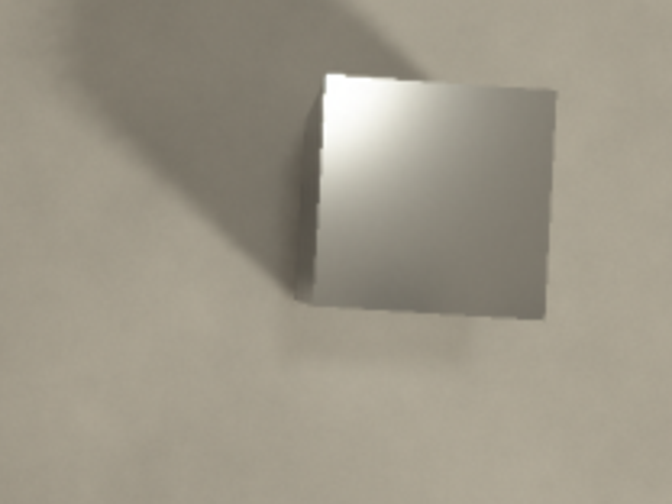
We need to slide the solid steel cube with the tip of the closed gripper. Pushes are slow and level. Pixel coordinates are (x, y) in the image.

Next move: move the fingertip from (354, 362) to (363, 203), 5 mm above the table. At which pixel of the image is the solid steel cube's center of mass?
(409, 207)

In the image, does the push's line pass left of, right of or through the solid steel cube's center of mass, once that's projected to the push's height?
Left of it

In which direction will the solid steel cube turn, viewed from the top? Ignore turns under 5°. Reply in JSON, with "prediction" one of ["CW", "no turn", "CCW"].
{"prediction": "CW"}
